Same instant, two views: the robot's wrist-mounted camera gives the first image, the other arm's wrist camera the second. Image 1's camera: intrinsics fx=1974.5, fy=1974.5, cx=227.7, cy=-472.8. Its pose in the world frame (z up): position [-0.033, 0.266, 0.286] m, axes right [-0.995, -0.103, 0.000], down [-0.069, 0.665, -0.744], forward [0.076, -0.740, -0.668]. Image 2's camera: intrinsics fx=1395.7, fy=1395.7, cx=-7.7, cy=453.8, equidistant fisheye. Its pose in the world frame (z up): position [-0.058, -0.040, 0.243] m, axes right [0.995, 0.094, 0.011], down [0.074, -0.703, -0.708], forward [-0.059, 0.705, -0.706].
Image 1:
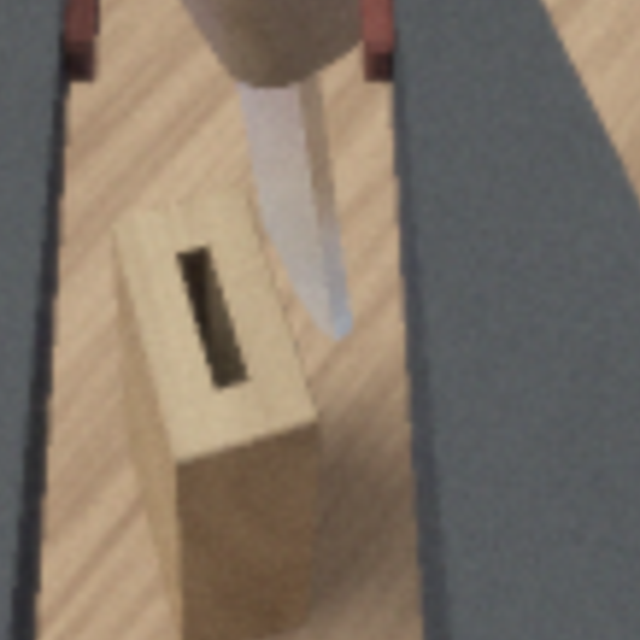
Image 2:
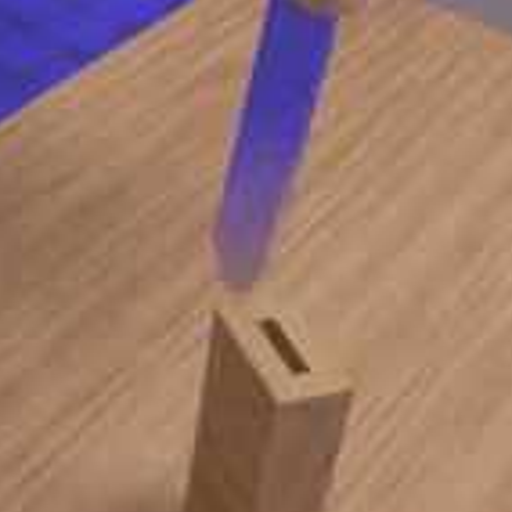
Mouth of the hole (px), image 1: (211, 315)
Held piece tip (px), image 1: (312, 310)
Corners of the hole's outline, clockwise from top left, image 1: (175, 253), (208, 244), (249, 381), (215, 391)
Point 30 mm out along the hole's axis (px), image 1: (209, 173)
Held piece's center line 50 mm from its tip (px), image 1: (271, 56)
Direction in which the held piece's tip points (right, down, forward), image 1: [0.10, 0.72, 0.69]
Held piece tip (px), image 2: (231, 287)
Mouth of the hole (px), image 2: (283, 346)
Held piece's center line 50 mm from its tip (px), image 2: (293, 48)
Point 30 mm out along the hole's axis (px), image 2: (307, 216)
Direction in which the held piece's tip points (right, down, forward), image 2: [-0.11, 0.72, 0.68]
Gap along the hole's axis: 10.4 mm
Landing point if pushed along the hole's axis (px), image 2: (224, 329)
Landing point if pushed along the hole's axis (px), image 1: (310, 356)

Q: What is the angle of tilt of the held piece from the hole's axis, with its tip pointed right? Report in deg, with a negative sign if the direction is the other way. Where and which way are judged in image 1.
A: 6

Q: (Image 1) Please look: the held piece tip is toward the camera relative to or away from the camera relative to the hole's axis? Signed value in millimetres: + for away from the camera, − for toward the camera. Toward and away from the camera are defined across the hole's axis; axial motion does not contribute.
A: -4.2

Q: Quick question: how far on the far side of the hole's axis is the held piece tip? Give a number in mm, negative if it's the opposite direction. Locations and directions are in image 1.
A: -4.2

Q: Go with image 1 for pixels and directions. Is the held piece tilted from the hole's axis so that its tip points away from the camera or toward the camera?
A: Away

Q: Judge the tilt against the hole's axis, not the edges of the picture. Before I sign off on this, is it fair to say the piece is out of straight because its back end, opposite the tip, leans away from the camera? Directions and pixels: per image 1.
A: No

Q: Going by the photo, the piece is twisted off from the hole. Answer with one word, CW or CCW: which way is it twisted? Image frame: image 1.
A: CCW

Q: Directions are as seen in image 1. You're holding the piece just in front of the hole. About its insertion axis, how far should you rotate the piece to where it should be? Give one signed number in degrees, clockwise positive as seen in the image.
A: +12°
